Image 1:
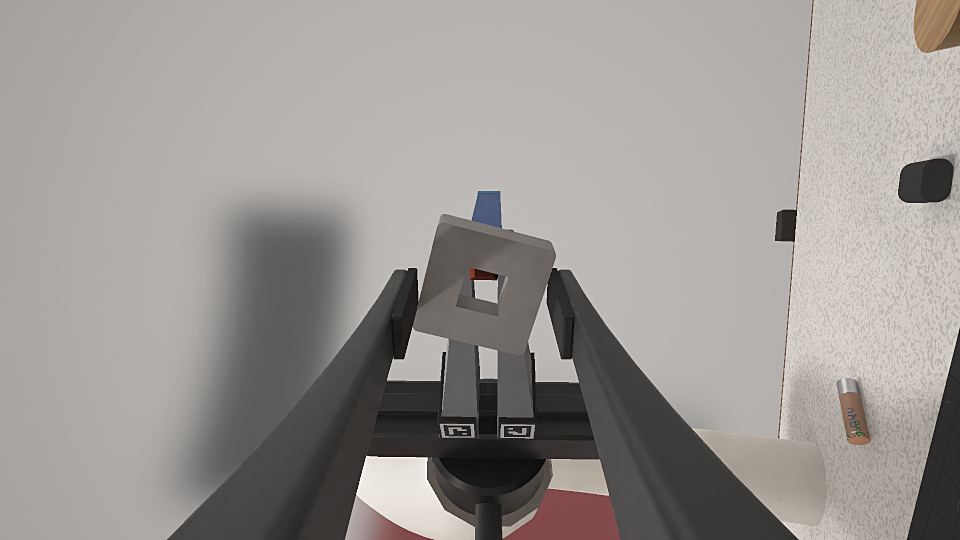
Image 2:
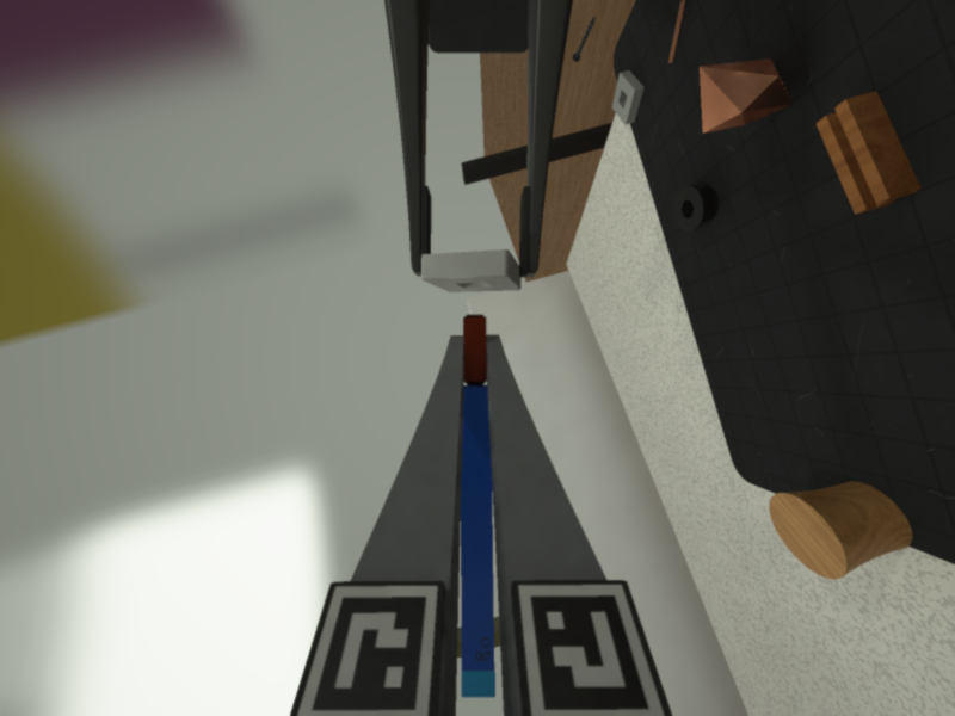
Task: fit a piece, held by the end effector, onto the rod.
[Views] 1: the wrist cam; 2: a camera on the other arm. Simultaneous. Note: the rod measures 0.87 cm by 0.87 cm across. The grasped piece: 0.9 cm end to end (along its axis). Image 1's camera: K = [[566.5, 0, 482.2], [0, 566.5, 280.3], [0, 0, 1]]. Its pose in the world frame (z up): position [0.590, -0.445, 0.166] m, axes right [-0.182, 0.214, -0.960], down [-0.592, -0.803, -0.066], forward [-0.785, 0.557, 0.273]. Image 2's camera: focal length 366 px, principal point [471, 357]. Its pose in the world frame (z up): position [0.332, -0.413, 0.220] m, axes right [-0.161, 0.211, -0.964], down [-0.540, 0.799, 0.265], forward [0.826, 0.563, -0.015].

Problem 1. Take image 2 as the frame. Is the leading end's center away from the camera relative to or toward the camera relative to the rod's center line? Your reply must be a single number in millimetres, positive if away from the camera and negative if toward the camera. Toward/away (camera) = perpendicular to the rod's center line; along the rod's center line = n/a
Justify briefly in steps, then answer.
Image 2: leading end at [474, 285], rod at [474, 315]
Image 1: leading end at [482, 279], rod at [483, 267]
Let g be the gap along the axis, d the offset away from image 2's camera, and s the offset to the right in image 2
s ≈ 0.0 mm
In image 2 it looks 11.7 mm out along the axis: 0.98 g - 0.17 d = 11.7
In image 1 it looks 3.4 mm out along the axis: 0.26 g - 0.96 d - 0.08 s = 3.4
Solving: g = 11.9 mm, d = -0.3 mm
Final answer: -0.3
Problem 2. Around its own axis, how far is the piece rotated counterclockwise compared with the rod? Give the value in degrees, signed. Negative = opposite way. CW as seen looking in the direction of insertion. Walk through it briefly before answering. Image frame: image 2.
Across its leading end, its midline runs from [436, 286] to [515, 284]
Matched to the rod, that would run from [433, 285] to [515, 285]
So it's rolled about 15° clockwise
Final answer: -15
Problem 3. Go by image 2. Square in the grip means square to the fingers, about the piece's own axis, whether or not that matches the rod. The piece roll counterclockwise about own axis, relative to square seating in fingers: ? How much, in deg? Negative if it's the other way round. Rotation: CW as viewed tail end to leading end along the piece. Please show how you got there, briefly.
Across its leading end, its midline runs from [436, 286] to [515, 284]
Square in the fingers, that would run from [433, 285] to [515, 285]
So it's rolled about 15° clockwise
Final answer: -15
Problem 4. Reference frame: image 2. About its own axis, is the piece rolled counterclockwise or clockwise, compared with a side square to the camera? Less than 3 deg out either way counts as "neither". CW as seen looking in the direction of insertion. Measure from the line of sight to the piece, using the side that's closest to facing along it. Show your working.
Across its leading end, its midline runs from [436, 286] to [515, 284]
Square to the camera, that would run from [433, 284] to [515, 286]
So it's rolled about 16° clockwise
Final answer: Clockwise
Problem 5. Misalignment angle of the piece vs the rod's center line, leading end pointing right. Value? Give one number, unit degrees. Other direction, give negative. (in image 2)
-1
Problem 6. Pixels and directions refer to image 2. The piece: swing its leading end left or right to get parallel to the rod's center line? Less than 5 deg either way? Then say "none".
none
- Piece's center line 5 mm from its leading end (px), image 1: [482, 286]
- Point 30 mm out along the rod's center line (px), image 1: [480, 298]
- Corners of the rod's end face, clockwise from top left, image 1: [474, 258], [492, 258], [492, 276], [474, 276]
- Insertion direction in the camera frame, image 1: [0.02, -0.28, 0.96]
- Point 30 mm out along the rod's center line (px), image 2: [474, 240]
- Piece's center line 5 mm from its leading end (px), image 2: [474, 272]
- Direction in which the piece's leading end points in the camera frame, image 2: [-0.01, 1.00, 0.03]
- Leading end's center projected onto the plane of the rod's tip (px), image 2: [474, 315]
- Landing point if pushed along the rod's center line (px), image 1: [483, 268]
